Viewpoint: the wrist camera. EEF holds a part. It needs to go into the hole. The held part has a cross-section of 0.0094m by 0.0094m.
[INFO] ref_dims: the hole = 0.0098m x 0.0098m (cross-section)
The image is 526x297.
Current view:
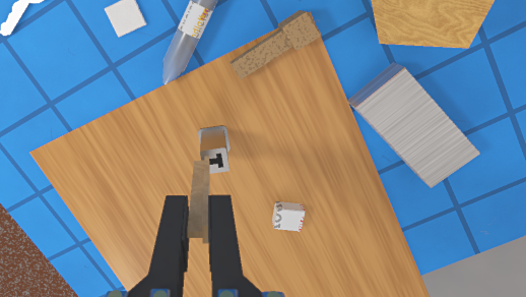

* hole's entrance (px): [214, 161]
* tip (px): [201, 163]
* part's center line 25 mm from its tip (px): [200, 186]
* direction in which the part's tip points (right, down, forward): [0.06, -0.31, 0.95]
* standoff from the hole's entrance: 3.3 mm
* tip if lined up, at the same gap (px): [214, 163]
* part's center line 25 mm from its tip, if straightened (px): [200, 185]
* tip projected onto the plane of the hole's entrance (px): [201, 160]
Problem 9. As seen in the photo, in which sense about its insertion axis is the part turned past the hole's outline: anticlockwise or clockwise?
clockwise
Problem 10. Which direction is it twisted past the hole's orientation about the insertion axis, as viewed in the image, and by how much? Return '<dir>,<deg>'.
clockwise,7.7
